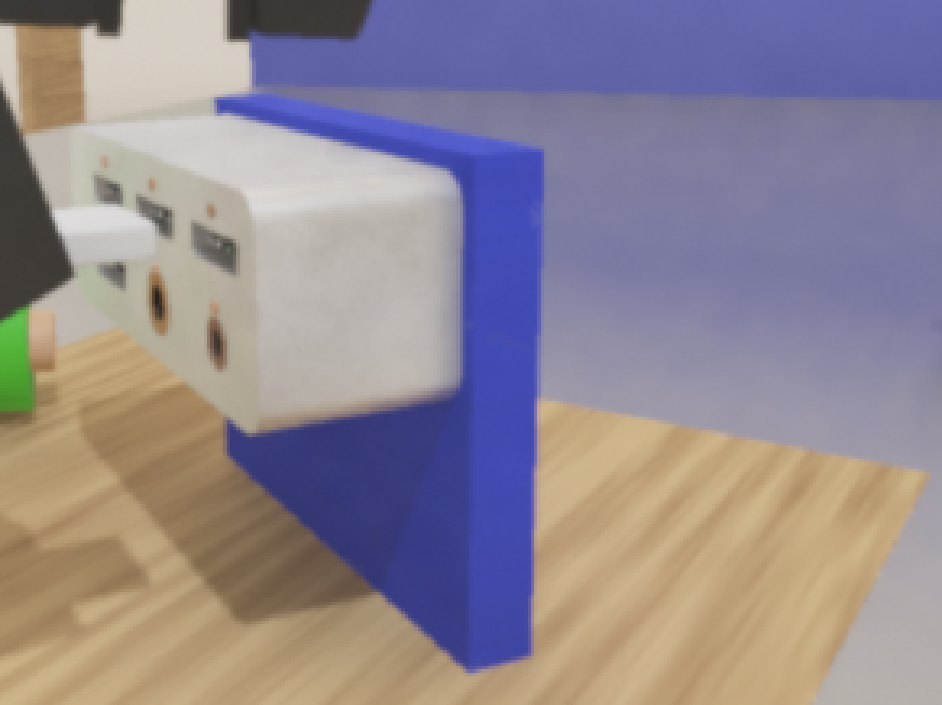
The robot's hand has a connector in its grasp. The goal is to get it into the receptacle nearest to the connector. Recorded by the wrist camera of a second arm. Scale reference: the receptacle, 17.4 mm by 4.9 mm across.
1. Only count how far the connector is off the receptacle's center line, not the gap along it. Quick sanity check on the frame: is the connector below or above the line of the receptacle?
Above
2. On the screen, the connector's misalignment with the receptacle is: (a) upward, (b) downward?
(a) upward
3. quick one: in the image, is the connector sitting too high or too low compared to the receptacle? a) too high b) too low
a
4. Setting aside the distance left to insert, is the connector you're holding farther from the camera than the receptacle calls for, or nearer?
Nearer
